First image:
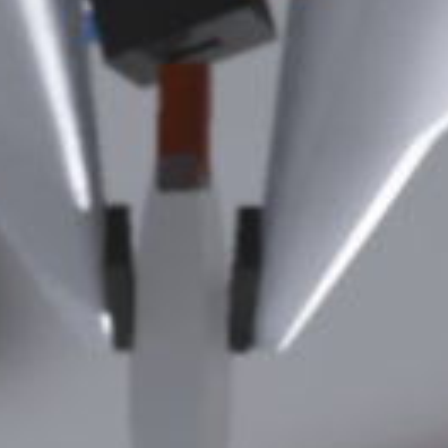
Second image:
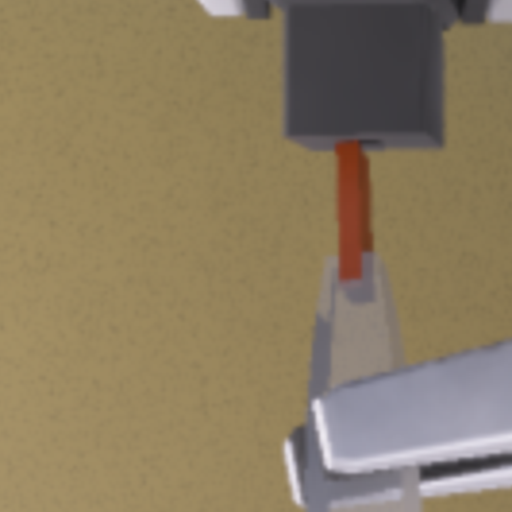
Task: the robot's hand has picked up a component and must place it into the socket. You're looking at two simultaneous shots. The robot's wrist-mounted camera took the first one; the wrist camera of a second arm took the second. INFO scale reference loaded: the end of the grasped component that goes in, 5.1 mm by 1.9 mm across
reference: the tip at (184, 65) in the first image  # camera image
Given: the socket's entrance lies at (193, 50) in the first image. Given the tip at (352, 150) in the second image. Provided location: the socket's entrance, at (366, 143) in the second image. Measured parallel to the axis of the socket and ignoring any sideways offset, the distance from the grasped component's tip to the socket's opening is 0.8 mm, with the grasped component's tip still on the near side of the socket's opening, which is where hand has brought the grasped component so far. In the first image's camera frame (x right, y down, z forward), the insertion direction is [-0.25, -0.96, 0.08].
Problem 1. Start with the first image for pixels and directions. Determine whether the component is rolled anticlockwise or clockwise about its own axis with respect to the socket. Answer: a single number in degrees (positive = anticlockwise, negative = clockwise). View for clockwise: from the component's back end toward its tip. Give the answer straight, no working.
4
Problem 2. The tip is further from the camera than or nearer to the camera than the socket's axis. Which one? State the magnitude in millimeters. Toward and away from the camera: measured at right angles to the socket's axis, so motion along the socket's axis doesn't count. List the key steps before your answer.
The first image: tip at (184, 65), socket at (193, 50)
The second image: tip at (352, 150), socket at (366, 143)
Let g be the gap along the axis, d the offset away from the first image's camera, and s the offset to the right in the first image
s ≈ -1.2 mm
In the first image it looks 1.1 mm out along the axis: 0.95 g + 0.32 d = 1.1
In the second image it looks -1.1 mm across the axis (right is positive): -1.0 d - 0.09 s = -1.1
Solving: g = 0.8 mm, d = 1.2 mm
So: 1.2 mm further
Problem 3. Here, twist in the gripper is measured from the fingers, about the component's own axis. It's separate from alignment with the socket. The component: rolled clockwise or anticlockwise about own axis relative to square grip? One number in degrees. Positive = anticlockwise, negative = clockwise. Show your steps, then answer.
Across its tip, its midline runs from (161, 67) to (208, 62)
Square in the fingers, that would run from (159, 64) to (210, 65)
So it's rolled about 22° anticlockwise
So: 22
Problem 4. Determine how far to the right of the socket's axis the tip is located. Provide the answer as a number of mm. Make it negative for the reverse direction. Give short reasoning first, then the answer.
Tip at (184, 65), socket at (193, 50)
Gap along the axis ≈ 0.8 mm
Pushed straight in, it lands at (182, 57)
Its miss has a component of 11.9 px to the left
Scale that way ≈ 10.06 px/mm
Offset = 11.9 / 10.06 = 1.2 mm
So: -1.2
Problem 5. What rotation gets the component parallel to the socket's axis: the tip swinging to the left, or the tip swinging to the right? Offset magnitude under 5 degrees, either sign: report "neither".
left
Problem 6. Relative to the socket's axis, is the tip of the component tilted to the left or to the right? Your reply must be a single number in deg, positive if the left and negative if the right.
-15
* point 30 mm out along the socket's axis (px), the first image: (270, 338)
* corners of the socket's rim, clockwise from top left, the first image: (163, 57), (215, 37), (222, 43), (170, 63)
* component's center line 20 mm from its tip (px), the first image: (182, 261)
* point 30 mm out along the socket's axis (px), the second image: (366, 499)
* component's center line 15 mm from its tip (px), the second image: (358, 323)
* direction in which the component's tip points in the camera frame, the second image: [-0.04, -0.94, 0.35]
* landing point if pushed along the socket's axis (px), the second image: (352, 141)
